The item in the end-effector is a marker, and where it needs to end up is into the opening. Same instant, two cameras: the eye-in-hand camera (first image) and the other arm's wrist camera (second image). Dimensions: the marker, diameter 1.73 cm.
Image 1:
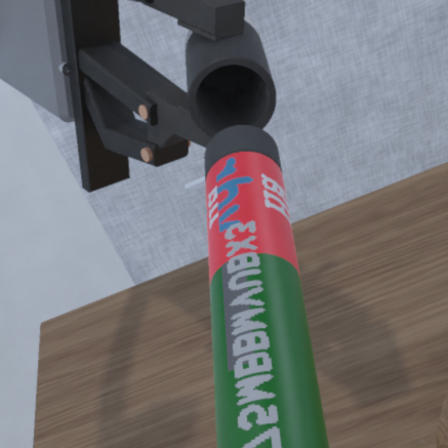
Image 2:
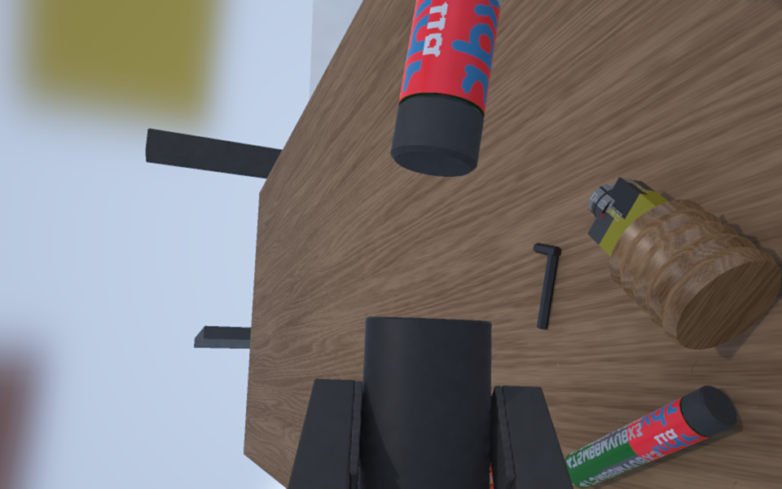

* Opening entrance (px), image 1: (232, 101)
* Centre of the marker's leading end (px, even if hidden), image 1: (241, 155)
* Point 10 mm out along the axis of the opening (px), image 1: (235, 117)
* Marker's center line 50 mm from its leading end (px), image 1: (258, 314)
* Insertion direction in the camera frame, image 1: [-0.07, -0.64, 0.76]
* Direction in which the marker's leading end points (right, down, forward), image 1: [-0.05, -0.73, 0.68]
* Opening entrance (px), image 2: (428, 318)
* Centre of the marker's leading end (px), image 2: (432, 165)
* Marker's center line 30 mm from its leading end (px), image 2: (455, 24)
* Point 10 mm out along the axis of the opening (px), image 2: (429, 266)
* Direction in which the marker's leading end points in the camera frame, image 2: [-0.16, 0.98, -0.13]
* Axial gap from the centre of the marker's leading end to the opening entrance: 30.1 mm
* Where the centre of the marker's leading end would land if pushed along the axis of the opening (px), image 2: (428, 318)
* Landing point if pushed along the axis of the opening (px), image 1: (232, 101)
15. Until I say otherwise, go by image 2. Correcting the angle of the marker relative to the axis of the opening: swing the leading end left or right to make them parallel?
Right
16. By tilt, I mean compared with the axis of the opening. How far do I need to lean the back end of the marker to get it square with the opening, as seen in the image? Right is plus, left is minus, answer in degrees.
-7°
